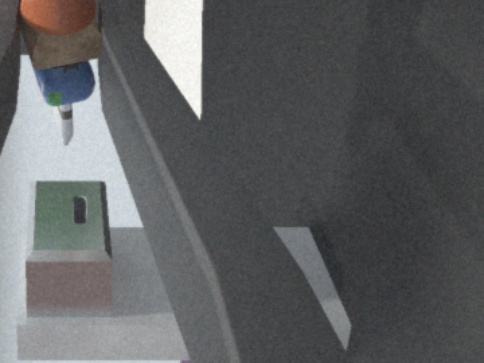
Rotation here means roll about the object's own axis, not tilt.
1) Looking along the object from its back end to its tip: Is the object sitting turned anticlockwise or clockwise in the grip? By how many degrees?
anticlockwise, 14 deg
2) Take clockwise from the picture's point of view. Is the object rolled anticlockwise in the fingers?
yes
